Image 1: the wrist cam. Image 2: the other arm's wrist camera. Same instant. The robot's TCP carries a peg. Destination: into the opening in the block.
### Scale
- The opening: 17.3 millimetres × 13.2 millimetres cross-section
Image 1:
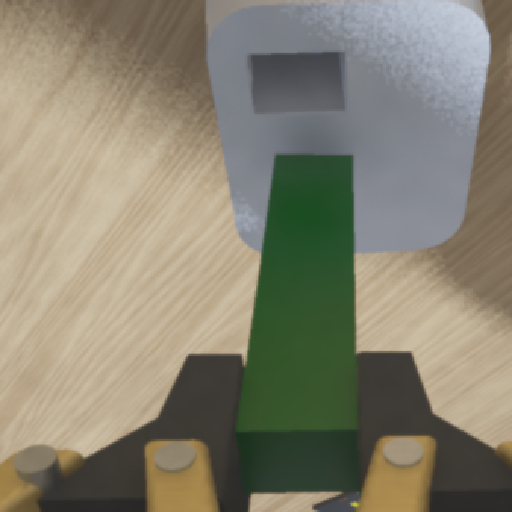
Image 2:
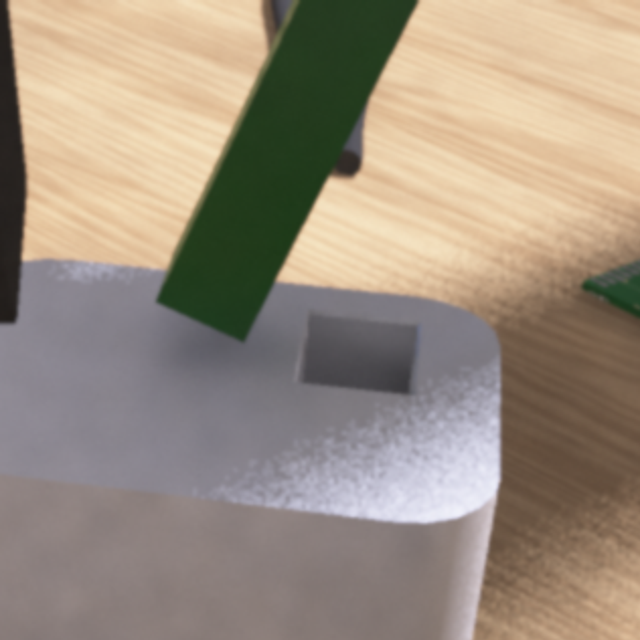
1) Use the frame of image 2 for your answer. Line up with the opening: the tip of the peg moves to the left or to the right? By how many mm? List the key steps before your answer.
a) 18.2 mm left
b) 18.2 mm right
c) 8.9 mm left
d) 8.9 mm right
Tip at (207, 296), opening at (359, 351)
Gap along the axis ≈ 6.1 mm
Pushed straight in, it lands at (204, 342)
Its miss has a component of 155.0 px to the left
Scale that way ≈ 8.51 px/mm
Offset = 155.0 / 8.51 = 18.2 mm
Answer: b

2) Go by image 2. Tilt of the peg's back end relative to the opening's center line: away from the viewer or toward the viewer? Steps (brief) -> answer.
If it were straight, the peg would be seen about 63° from end-on
It's seen about 67° from end-on
Its back end leans 67 - 63 = 4° away from the viewer, so its tip points toward the viewer
Answer: away

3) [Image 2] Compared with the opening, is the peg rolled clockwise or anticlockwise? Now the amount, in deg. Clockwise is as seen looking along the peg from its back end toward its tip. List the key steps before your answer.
Across its tip, its midline runs from (164, 276) to (250, 316)
Matched to the opening, that would run from (164, 276) to (250, 316)
So it's rolled about 0°
Answer: 0 deg

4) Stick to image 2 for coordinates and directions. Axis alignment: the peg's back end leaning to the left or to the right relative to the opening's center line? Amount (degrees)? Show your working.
Tip at (207, 296)
30 mm back along its center line: (320, 67)
If it were straight, that would be at (223, 47)
The difference has a component of 98.4 px to the right
At about 9.3 px/mm, that's 98.4 / 9.3 = 10.6 mm
Its back end leans asin(10.6 / 30) = 21° that way, so its tip points to the left
Answer: right, 21 deg
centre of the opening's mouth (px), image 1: (298, 84)
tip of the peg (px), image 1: (315, 180)
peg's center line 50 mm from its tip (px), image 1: (307, 322)
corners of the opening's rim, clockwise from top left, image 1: (246, 55), (345, 52), (345, 111), (254, 115)
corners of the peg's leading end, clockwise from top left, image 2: (172, 252), (256, 291), (244, 342), (155, 302)
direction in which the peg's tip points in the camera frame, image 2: [-0.39, 0.78, 0.50]
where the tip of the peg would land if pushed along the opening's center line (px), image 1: (313, 158)

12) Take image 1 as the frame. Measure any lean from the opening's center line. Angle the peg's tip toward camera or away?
toward

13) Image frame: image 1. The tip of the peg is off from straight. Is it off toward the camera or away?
away
